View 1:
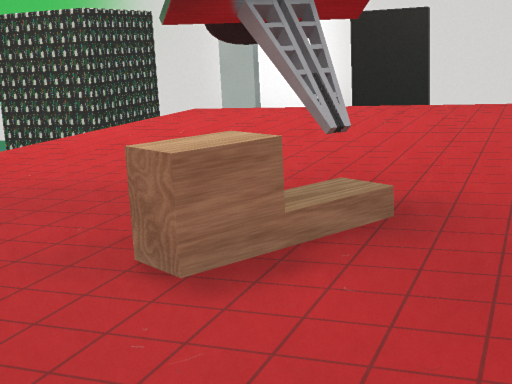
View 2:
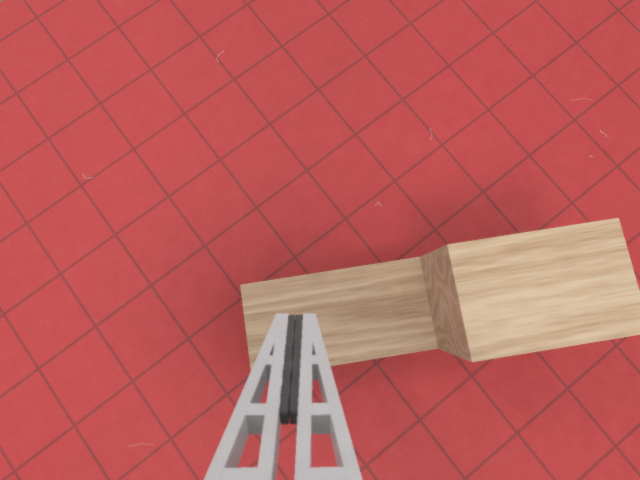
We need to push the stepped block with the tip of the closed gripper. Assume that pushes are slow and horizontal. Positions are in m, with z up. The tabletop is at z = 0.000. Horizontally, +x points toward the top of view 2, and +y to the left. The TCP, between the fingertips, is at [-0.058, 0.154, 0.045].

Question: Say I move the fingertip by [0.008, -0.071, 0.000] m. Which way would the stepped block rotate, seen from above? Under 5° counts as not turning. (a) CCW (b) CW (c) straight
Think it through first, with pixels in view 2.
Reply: The push goes from [296, 319] to [523, 293].
In view 2, it goes mostly right.
The center of mass is at [454, 298]. Projected to the push's height, it's at [482, 297].
The push's line passes through the center of mass.
Pushing right, through the center of mass, slides it with almost no turn.
Answer: c

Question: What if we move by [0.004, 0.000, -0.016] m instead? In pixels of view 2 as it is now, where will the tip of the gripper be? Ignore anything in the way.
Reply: [298, 306]

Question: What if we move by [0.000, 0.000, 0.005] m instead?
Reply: [295, 320]

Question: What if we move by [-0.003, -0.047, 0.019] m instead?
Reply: [470, 333]

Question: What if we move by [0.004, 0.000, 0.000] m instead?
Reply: [296, 307]

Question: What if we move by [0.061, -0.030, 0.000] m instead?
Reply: [387, 134]

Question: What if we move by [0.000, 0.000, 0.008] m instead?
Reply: [294, 321]
